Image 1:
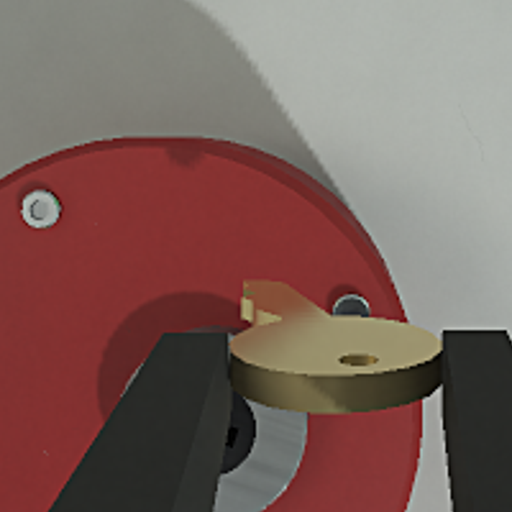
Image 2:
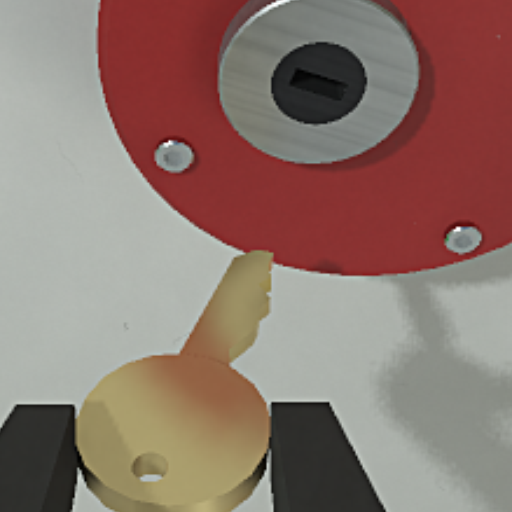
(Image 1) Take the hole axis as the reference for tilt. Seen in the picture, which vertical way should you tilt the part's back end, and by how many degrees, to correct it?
Up, 3.8°
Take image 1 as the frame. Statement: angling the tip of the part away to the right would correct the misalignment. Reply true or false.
true
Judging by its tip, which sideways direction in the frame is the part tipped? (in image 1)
Left
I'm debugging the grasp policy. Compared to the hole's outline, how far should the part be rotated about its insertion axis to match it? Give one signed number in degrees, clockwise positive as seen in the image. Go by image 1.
19.1°
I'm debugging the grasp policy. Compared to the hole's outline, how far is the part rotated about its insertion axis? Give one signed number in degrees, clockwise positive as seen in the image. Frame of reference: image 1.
-19.1°
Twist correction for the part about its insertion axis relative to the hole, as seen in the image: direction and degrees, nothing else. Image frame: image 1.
clockwise 19.1°
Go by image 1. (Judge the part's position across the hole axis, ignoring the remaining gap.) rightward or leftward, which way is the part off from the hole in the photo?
rightward
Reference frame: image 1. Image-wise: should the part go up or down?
Down
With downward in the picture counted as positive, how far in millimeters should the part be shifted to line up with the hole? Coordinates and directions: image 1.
+23 mm
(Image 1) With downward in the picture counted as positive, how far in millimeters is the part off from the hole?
-23 mm
